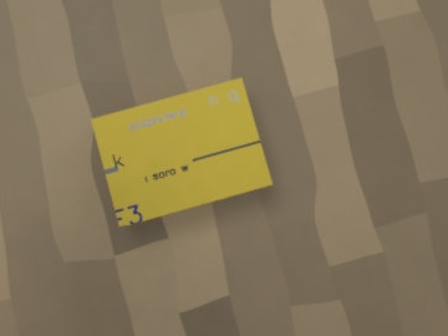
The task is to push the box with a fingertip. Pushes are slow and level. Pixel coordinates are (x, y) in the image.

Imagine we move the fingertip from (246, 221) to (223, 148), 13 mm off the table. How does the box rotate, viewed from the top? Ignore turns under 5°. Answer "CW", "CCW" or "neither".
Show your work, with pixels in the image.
In the image, it goes mostly up.
The center of mass is at (183, 153).
The push's line passes right of the center of mass.
Pushing up, right of the center of mass, turns it counterclockwise.
Answer: CCW
